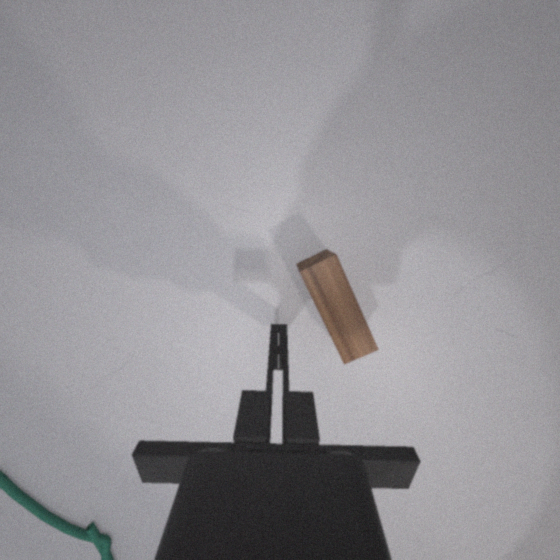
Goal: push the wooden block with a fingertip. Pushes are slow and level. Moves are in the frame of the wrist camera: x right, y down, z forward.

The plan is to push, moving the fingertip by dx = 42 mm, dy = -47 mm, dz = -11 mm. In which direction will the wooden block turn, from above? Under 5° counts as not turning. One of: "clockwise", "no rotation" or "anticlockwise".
clockwise

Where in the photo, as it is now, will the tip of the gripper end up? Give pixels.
(340, 265)
